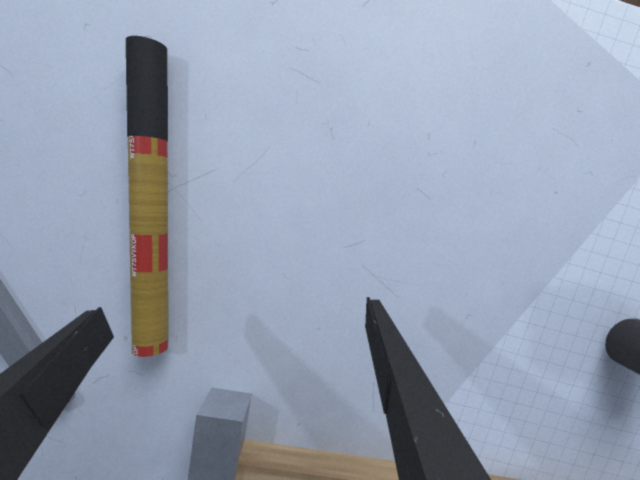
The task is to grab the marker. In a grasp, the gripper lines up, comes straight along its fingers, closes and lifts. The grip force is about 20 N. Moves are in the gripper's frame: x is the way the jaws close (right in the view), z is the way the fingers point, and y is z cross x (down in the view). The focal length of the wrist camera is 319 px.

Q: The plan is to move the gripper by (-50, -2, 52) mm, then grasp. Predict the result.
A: It's held firmly, and lifts cleanly.

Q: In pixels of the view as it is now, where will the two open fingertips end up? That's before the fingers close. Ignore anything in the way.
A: (61, 247) and (244, 241)

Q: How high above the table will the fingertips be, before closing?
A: 7 mm
